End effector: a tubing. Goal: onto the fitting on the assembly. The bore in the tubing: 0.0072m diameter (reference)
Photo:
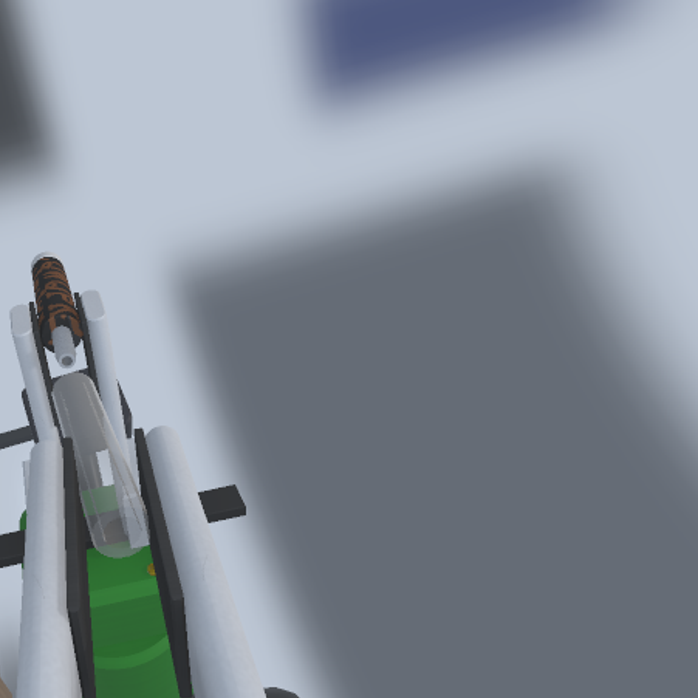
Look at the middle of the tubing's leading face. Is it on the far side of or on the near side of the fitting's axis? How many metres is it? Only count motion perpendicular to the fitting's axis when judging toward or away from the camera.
0.0050 m to the near side

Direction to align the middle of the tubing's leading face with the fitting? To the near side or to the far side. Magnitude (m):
0.0050 m to the far side

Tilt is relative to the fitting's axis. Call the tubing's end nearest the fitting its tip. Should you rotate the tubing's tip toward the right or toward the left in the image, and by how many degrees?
Toward the right, 4°
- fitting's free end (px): (67, 361)
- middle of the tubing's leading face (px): (73, 391)
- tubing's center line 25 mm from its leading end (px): (91, 444)
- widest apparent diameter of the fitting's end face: 17 px
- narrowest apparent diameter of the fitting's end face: 15 px
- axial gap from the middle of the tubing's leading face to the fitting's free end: 0.0275 m
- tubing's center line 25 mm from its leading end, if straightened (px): (84, 445)
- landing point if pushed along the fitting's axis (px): (64, 346)
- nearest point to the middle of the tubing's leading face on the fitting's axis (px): (76, 407)
